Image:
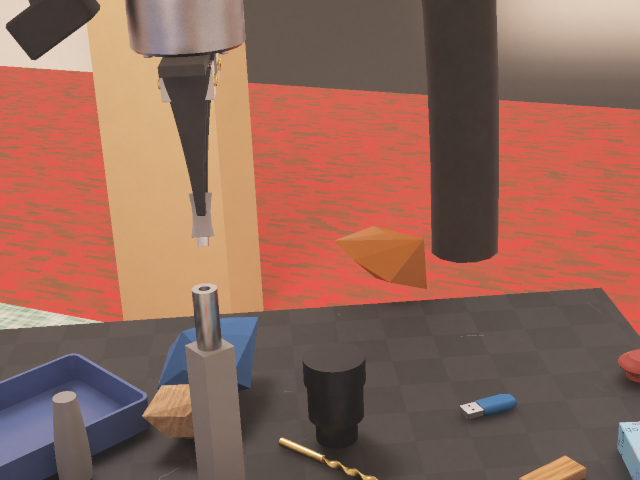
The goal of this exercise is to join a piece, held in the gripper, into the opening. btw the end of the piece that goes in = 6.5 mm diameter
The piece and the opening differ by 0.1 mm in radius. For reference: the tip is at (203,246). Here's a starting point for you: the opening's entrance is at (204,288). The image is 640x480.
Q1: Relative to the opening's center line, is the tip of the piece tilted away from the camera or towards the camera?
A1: Towards
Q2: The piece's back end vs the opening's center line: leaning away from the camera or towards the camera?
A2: Away
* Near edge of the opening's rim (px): (204,290)
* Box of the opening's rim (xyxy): [198, 286, 210, 291]
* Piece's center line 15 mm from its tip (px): (201,219)
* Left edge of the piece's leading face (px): (197,246)
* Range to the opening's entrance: 59.4 cm
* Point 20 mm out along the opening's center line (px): (201,255)
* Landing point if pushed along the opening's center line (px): (207,288)
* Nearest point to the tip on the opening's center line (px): (200,246)
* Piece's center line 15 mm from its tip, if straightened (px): (201,221)
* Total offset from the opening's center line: 2 mm
